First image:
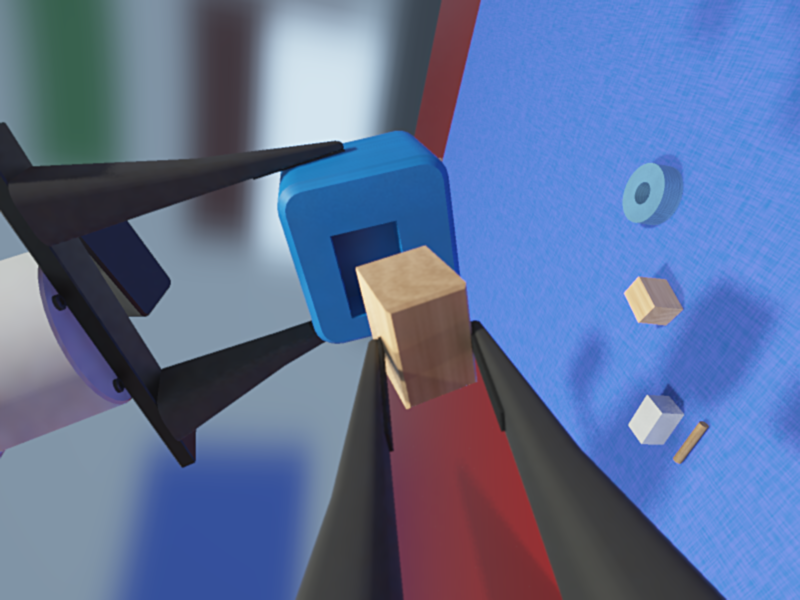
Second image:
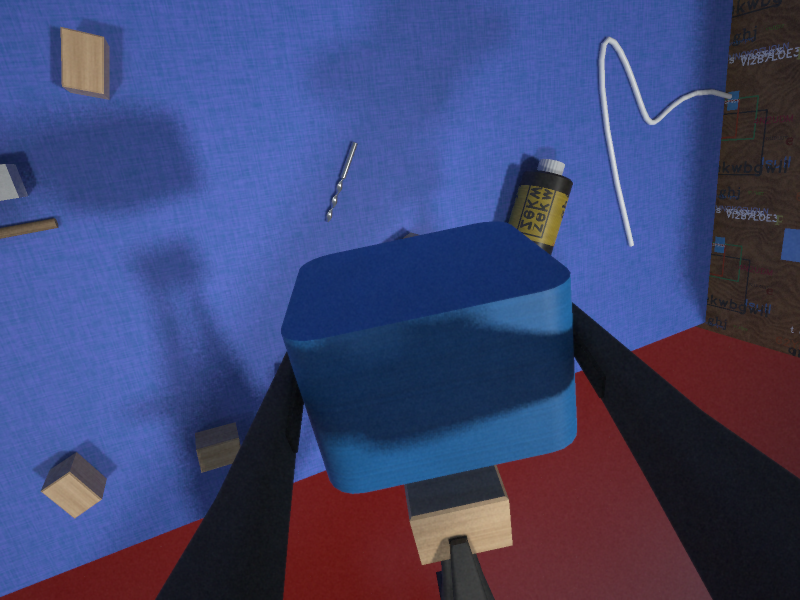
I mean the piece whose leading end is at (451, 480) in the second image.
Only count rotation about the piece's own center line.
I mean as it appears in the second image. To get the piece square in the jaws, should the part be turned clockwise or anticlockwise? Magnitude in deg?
0°
